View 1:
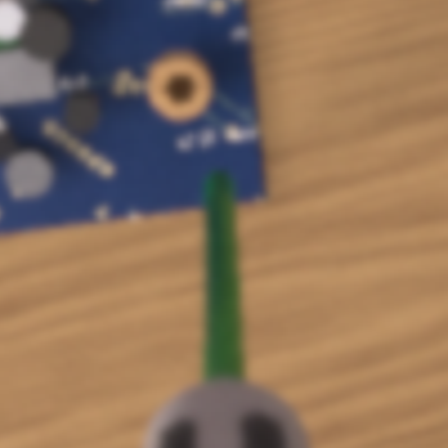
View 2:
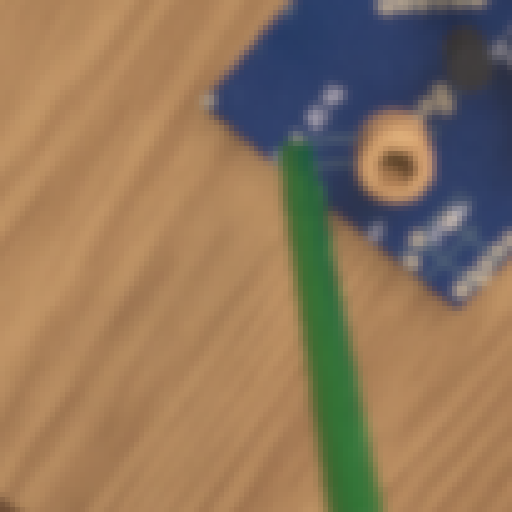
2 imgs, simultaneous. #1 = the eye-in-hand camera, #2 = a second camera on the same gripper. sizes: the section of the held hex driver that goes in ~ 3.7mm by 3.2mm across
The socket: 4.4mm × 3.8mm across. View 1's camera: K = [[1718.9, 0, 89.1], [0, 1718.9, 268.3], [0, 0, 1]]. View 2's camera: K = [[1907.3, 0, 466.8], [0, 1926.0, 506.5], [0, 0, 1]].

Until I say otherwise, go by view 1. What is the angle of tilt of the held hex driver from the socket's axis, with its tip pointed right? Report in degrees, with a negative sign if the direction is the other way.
4
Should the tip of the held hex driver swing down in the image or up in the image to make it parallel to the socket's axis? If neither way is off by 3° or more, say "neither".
neither
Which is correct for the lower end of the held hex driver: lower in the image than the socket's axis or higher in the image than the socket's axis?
lower
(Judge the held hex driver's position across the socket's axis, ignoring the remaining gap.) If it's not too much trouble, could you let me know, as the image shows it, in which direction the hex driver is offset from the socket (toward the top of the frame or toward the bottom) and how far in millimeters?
Toward the bottom of the frame, 10 mm
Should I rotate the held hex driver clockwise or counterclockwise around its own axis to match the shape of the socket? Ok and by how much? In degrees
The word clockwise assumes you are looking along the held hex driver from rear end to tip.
Unclear from this view: somewhere between 3° clockwise and 29° counterclockwise. I'd look again from closer, or from another side.
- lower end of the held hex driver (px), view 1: [219, 183]
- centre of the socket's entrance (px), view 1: [181, 89]
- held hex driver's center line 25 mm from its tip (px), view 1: [221, 246]
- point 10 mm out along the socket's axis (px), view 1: [185, 106]
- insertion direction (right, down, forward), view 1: [0.00, -0.30, 0.95]
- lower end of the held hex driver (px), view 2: [296, 154]
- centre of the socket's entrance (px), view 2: [395, 168]
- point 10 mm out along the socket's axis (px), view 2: [401, 211]
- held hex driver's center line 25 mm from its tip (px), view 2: [313, 259]
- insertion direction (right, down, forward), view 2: [-0.09, -0.54, 0.83]
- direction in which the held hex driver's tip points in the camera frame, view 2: [-0.13, -0.50, 0.86]
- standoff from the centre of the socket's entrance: 0.7 cm
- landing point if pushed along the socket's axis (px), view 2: [295, 124]
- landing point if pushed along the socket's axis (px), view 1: [215, 168]
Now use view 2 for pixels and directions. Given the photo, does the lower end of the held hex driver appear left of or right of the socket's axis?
left
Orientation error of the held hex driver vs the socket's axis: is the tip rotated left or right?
left
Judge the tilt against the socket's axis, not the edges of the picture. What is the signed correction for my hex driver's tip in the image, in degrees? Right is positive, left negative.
3°
